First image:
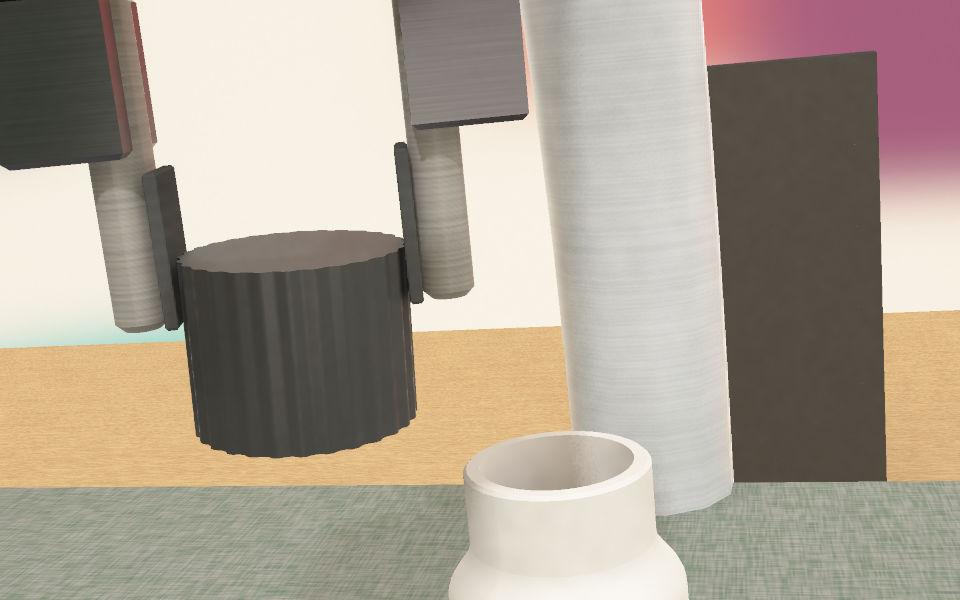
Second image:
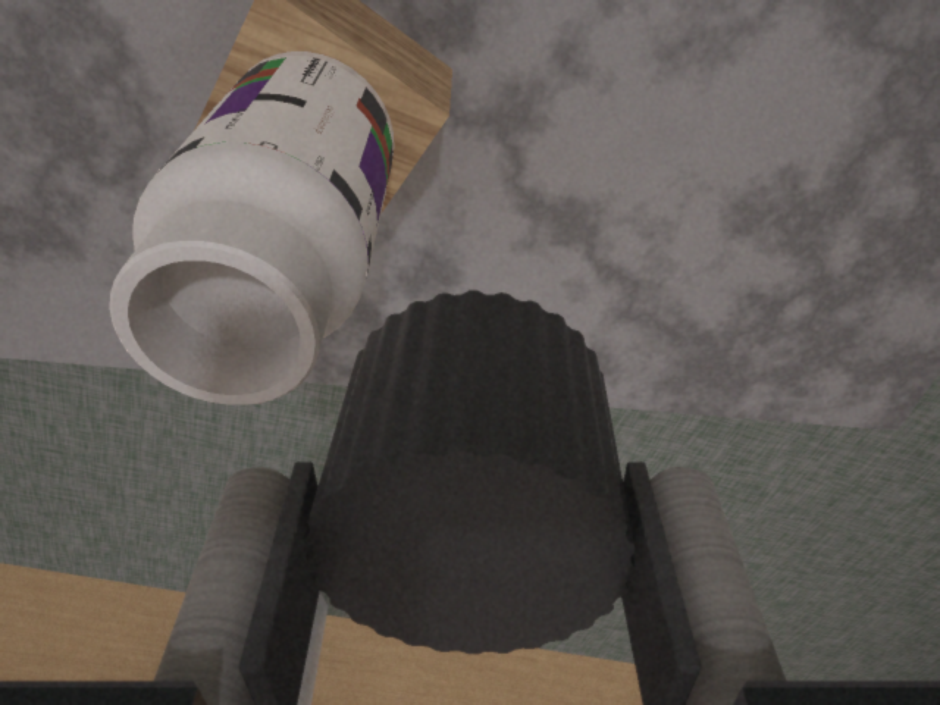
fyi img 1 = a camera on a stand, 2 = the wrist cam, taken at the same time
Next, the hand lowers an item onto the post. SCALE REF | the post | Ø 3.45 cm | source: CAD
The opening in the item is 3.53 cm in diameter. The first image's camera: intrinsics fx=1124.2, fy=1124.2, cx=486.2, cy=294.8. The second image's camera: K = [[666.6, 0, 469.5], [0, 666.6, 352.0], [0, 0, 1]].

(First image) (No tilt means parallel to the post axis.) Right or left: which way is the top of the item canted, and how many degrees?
Right, 3 degrees

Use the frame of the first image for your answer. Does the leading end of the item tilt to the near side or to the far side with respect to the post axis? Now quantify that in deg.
2° to the far side

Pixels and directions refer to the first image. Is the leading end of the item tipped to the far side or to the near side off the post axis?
Far side
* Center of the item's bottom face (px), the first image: x=307, y=418
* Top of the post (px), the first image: x=556, y=461
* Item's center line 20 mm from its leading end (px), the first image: x=298, y=310
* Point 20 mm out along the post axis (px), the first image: x=547, y=355
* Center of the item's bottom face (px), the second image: x=477, y=397
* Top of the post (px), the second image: x=215, y=333
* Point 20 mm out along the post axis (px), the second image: x=174, y=416
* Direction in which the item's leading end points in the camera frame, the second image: [0.04, -0.60, 0.80]
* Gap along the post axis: 12.4 mm
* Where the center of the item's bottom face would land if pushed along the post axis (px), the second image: x=476, y=348
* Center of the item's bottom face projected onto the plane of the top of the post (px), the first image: x=316, y=482
